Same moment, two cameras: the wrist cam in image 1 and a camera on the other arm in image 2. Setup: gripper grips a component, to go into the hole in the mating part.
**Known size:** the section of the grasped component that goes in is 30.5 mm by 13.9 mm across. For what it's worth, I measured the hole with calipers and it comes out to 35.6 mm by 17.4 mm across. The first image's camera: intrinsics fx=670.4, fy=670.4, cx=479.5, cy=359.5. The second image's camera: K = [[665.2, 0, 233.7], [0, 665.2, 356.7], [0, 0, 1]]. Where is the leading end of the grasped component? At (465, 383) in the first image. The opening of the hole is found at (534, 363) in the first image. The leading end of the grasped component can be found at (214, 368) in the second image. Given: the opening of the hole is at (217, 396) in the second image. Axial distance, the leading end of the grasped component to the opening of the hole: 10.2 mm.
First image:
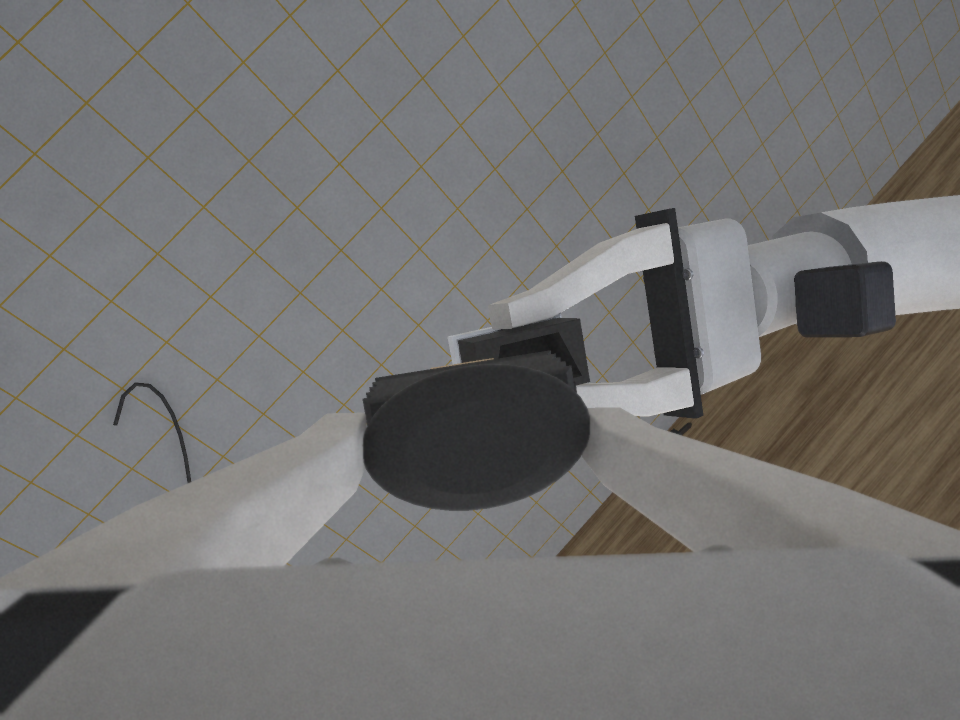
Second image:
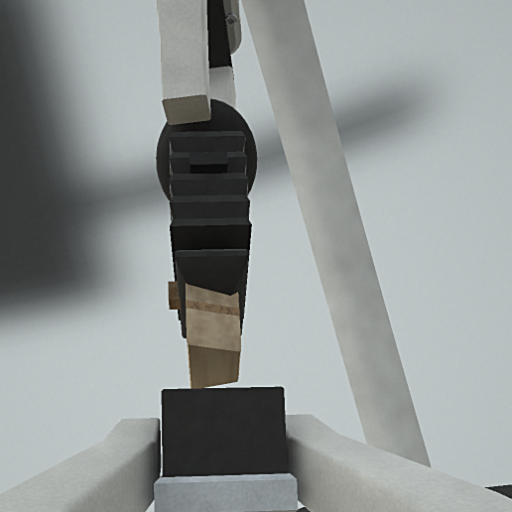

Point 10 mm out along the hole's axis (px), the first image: (546, 365)
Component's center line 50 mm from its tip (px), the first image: (472, 417)
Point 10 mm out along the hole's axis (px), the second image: (216, 352)
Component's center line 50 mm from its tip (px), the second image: (208, 217)
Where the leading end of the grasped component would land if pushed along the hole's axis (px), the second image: (215, 406)
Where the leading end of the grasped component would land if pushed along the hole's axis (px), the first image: (455, 380)
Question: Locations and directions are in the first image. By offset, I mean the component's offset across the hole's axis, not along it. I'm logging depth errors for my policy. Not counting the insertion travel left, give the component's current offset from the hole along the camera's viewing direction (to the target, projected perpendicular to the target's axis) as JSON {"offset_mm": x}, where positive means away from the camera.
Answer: {"offset_mm": -27.1}
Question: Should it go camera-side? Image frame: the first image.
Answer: No.
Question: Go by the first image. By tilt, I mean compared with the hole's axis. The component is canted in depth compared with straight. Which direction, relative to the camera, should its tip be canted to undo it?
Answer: Toward the camera
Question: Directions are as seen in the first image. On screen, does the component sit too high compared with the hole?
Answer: No
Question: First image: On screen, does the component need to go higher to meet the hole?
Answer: Yes
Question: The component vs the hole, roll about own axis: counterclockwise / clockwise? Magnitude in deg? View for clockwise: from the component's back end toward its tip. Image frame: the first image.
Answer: Clockwise, 2°
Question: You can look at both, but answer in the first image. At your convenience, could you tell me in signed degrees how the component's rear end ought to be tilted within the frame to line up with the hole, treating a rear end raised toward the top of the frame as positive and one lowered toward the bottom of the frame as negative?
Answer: +7°
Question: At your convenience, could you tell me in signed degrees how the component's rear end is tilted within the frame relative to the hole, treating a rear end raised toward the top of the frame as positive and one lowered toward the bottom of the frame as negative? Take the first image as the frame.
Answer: -7°
